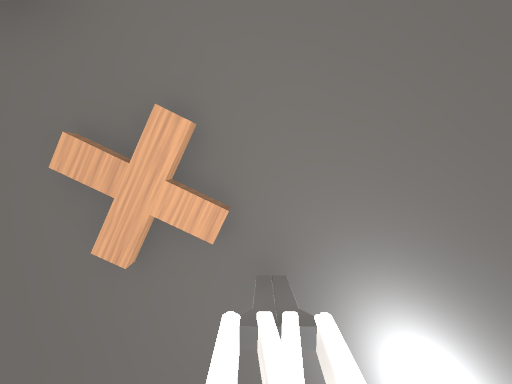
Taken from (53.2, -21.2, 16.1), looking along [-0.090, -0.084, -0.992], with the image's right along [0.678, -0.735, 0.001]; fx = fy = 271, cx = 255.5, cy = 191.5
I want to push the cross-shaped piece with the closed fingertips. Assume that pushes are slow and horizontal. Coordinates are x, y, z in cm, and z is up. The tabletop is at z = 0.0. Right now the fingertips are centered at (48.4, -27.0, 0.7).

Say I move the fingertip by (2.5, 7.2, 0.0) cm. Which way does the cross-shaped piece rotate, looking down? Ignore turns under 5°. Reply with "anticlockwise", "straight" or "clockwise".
anticlockwise
